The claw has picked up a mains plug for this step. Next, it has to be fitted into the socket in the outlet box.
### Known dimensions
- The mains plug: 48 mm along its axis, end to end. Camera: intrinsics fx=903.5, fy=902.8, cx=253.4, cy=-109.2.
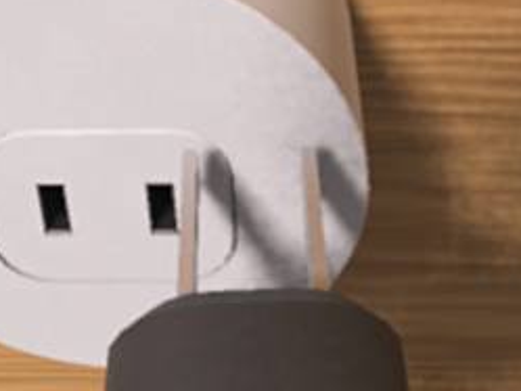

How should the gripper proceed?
Tilt the mains plug's tail end 5 deg left and 11 deg towards the camera, pivoting on its tip. Shift the mains plug 0.0151 m left and 0.0122 m away from the camera. Then slide it straight in.
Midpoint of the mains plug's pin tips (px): (249, 163)
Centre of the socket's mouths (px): (108, 209)
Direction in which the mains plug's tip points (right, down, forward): [-0.03, -0.60, 0.80]
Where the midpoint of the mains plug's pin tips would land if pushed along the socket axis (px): (250, 147)
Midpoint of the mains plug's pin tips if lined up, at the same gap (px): (104, 227)
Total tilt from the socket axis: 12 deg
